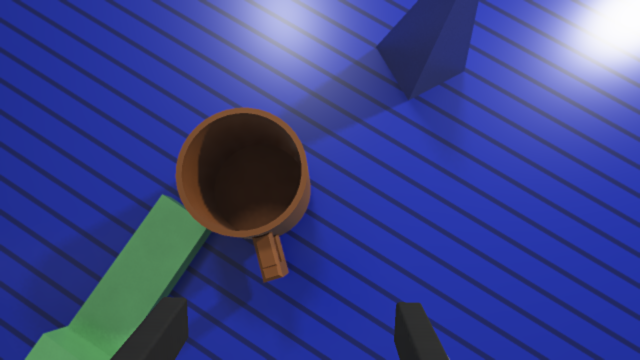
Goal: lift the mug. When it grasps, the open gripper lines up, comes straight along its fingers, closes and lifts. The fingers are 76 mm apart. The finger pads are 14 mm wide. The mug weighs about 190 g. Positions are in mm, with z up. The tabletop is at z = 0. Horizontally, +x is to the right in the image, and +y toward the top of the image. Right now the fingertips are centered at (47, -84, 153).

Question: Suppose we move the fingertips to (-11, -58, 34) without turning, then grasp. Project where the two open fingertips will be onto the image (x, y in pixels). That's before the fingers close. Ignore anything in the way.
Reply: (163, 247) and (275, 249)

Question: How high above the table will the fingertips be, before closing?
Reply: 34 mm

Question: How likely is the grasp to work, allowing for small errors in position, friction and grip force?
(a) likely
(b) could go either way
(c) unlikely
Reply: c

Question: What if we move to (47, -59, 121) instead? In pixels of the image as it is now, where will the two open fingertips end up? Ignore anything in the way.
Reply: (214, 248) and (379, 251)

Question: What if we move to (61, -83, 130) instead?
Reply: (240, 305) and (418, 309)

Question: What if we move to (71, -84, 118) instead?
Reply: (265, 304) and (432, 308)

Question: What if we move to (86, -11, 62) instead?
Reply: (305, 172) and (426, 174)

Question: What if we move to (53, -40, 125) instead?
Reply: (226, 208) and (392, 211)
